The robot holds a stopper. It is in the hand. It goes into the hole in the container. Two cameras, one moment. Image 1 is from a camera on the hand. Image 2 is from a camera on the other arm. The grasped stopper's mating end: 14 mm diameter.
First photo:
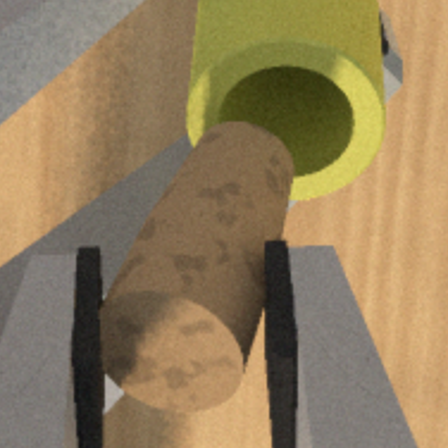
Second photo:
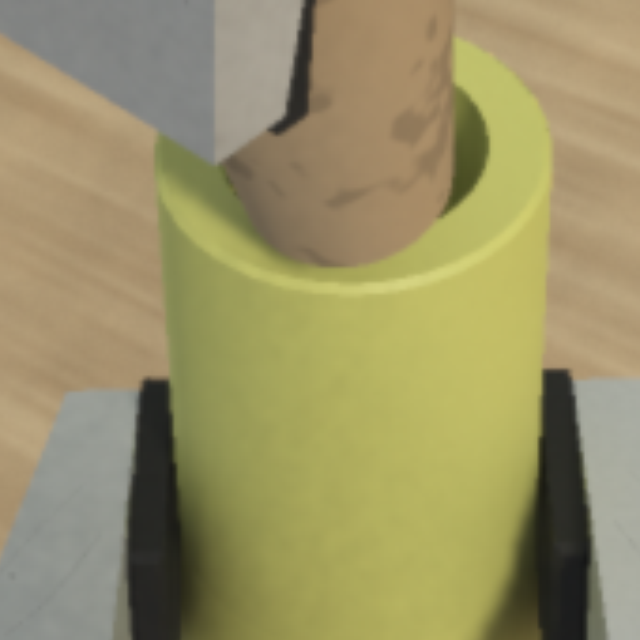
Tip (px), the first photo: (244, 163)
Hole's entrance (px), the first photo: (286, 122)
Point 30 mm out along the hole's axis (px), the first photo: (282, 315)
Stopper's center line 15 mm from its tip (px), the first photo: (206, 255)
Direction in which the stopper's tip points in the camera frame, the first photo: [0.24, -0.47, 0.85]
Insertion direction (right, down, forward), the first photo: [0.02, -0.46, 0.89]
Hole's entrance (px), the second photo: (353, 142)
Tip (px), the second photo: (347, 177)
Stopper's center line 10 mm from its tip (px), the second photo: (320, 61)
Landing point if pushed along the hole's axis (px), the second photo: (348, 216)
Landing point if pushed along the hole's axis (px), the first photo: (245, 147)
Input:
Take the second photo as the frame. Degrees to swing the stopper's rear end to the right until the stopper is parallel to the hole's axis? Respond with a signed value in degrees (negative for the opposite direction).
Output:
7
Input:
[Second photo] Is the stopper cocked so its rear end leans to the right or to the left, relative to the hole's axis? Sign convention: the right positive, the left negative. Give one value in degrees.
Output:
-7
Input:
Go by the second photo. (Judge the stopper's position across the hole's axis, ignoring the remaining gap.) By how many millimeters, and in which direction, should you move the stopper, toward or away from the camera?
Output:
5.5 mm away from the camera
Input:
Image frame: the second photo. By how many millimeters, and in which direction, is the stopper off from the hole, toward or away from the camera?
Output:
5.5 mm toward the camera
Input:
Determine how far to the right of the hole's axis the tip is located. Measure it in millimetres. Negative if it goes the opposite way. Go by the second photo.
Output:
-0.3
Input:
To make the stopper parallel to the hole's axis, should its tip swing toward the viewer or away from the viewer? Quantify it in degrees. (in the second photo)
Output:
11° toward
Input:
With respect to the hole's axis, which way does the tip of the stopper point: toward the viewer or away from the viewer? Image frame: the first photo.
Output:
Toward
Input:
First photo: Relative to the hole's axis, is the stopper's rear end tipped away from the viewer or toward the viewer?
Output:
Away
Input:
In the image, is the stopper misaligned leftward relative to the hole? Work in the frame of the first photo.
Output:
Yes
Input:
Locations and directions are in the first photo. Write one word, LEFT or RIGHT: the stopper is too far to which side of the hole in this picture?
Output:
LEFT
